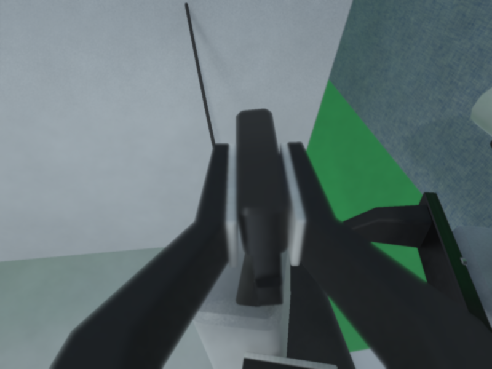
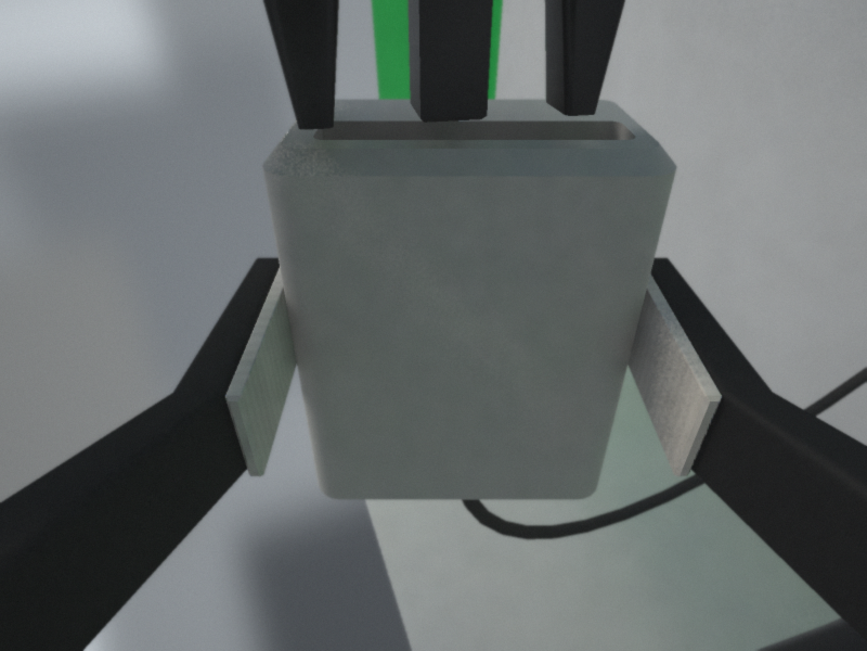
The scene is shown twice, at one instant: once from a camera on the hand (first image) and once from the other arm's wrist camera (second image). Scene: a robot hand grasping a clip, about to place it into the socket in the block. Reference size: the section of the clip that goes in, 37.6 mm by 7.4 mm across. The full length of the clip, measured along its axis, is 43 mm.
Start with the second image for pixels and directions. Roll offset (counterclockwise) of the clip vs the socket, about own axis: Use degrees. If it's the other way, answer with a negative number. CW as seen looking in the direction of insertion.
11
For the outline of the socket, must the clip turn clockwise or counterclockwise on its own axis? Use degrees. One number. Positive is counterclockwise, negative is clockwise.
-11
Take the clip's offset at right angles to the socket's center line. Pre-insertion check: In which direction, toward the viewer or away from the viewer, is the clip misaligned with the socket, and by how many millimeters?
Toward the viewer, 3.8 mm
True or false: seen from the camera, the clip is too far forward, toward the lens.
True
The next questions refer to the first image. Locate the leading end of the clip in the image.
x=266, y=256
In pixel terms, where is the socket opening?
x=257, y=253
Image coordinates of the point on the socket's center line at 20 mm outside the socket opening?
x=252, y=212
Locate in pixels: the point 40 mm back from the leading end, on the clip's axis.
x=257, y=158
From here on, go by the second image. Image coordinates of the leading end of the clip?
x=447, y=113
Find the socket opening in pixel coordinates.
x=473, y=129
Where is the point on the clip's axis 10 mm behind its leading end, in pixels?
x=448, y=15
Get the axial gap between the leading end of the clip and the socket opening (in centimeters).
0.29 cm
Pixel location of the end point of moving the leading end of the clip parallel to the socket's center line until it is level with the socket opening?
x=446, y=138
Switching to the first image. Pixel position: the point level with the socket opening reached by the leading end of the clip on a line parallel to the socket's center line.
x=266, y=262
